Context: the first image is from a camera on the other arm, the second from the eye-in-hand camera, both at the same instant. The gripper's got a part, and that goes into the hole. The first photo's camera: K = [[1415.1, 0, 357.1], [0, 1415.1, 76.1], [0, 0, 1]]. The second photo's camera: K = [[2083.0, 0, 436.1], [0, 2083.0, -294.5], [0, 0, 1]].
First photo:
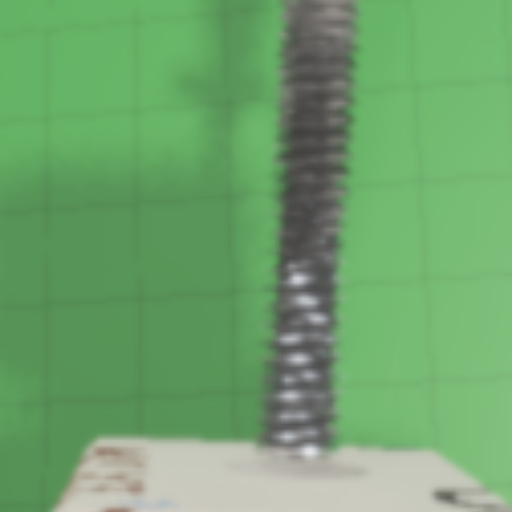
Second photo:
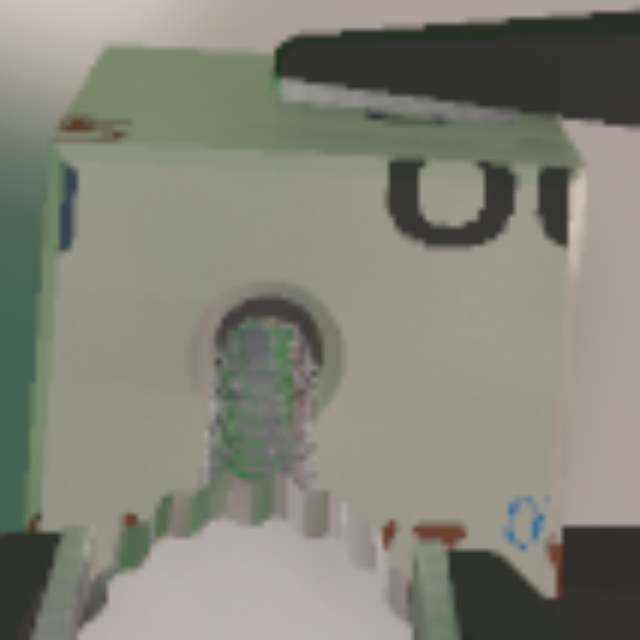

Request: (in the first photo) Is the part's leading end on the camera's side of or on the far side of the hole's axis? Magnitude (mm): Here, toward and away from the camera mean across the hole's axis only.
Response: 0 mm
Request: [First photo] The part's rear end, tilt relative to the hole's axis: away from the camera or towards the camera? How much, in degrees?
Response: 0 deg
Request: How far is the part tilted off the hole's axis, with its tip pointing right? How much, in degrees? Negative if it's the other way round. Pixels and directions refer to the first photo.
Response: 0
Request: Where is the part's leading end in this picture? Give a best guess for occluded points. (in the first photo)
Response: (297, 453)
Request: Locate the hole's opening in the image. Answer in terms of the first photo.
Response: (296, 468)
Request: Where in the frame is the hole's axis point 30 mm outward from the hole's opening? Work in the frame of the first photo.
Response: (315, 131)
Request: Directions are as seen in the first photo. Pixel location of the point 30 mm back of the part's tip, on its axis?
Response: (315, 117)
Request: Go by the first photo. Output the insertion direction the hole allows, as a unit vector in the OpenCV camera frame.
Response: [-0.05, 0.99, -0.14]
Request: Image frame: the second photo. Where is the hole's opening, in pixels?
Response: (266, 358)
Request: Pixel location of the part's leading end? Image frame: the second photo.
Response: (265, 363)
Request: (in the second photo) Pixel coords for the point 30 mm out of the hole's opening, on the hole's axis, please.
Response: (257, 499)
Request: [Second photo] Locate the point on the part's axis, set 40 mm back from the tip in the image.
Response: (252, 570)
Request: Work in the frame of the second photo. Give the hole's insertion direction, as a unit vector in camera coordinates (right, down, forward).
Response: [-0.06, 0.00, 1.00]
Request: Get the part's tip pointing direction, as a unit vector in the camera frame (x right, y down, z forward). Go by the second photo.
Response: [-0.06, -0.01, 1.00]
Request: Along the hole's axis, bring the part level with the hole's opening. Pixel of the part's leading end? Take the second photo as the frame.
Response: (265, 358)
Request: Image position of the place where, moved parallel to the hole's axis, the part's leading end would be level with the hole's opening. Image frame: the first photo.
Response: (296, 468)
